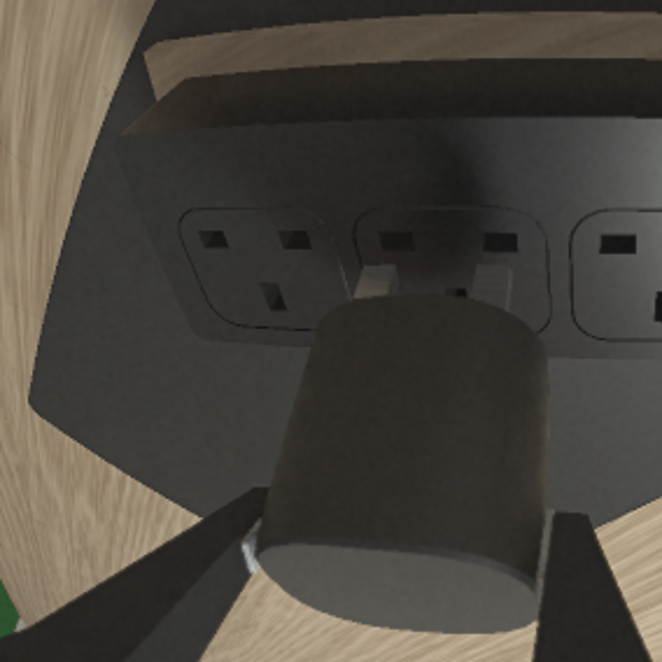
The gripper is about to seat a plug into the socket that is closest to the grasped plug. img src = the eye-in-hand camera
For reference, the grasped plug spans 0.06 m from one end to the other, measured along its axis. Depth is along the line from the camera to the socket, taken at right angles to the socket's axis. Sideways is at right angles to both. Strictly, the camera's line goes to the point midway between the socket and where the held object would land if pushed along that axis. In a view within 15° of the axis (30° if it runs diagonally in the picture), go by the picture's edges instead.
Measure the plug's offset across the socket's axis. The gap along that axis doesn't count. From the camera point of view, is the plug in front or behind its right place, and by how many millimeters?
In front, 2.8 mm
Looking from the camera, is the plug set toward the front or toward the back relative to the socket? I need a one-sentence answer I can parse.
It is set toward the front.
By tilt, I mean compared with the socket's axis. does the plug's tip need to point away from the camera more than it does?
yes
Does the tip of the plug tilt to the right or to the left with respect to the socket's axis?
left
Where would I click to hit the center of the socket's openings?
(453,277)
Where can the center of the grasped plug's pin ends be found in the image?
(445,304)
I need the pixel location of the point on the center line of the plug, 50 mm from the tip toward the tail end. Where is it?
(407,540)
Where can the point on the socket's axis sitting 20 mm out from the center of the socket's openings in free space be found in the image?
(434,343)
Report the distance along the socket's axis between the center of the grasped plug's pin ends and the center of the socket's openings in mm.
11.7 mm
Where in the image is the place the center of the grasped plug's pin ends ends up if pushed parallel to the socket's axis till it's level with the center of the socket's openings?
(455,267)
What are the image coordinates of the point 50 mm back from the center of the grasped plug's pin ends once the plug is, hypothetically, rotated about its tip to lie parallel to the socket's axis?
(389,527)
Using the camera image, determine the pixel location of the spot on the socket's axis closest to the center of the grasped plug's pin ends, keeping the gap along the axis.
(442,314)
